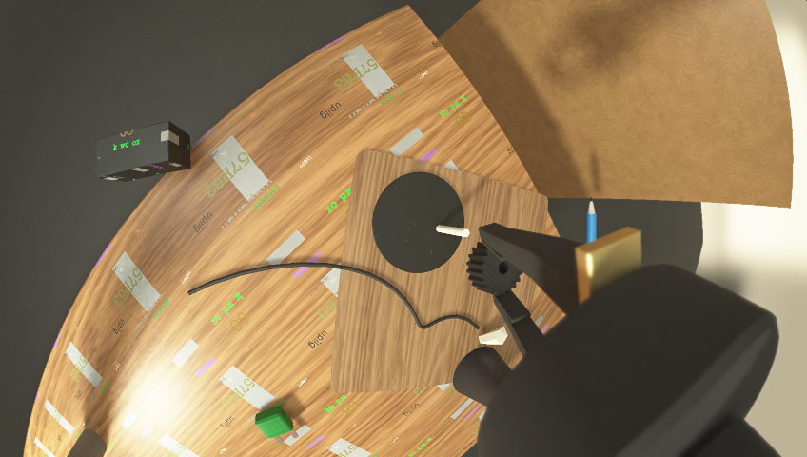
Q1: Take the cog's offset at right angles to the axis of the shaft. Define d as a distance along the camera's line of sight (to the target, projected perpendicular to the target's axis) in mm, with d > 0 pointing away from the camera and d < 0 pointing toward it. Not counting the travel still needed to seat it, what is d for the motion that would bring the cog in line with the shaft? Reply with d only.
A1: 32.5
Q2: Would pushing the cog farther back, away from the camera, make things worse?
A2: No
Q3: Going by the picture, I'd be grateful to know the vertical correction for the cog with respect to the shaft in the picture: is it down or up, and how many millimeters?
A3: Up, 21.0 mm
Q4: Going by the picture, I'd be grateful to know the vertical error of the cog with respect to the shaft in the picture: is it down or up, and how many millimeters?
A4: Down, 21.0 mm
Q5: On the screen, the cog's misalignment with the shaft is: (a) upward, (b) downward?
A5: (b) downward
